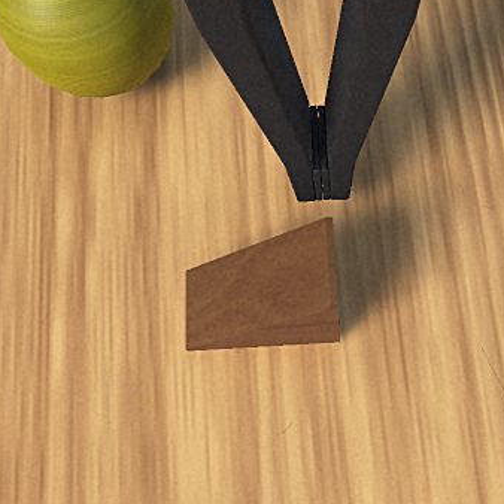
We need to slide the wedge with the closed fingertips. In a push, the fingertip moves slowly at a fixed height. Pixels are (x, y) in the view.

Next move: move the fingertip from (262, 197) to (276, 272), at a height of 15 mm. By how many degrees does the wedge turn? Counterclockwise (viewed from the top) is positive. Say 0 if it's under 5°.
0
